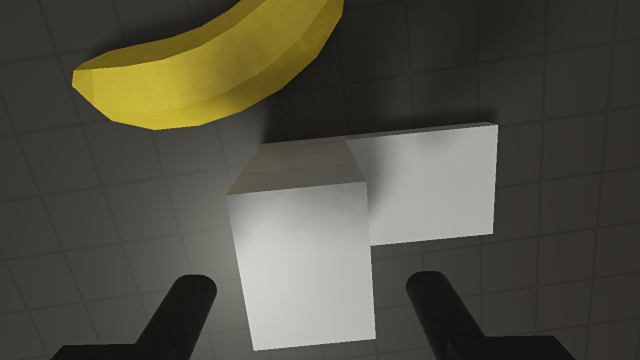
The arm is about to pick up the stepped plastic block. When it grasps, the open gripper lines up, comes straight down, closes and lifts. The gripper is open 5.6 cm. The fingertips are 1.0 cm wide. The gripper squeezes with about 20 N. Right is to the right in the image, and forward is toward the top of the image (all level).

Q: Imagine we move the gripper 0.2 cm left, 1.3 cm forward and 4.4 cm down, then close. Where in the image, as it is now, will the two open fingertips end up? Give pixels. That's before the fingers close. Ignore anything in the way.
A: [236, 198] and [374, 196]

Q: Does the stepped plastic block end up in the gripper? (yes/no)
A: yes

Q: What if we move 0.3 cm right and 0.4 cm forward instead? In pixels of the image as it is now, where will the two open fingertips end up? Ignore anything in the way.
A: [226, 275] and [416, 272]

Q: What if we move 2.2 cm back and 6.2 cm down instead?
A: [253, 253] and [369, 251]

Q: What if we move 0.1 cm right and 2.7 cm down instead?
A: [238, 246] and [389, 244]
